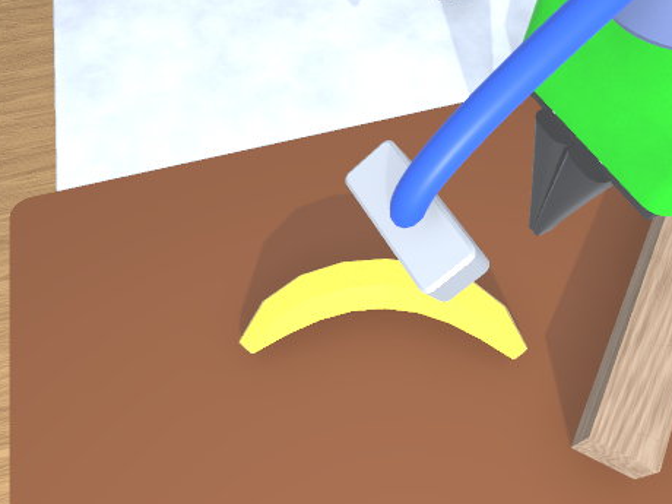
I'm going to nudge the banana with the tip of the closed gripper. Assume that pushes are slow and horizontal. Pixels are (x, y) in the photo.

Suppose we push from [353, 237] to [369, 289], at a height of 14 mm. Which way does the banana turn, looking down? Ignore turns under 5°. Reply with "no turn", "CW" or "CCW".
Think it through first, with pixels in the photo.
In the photo, it goes mostly down.
The center of mass is at [385, 297].
The push's line passes left of the center of mass.
Pushing down, left of the center of mass, turns it counterclockwise.
Answer: CCW
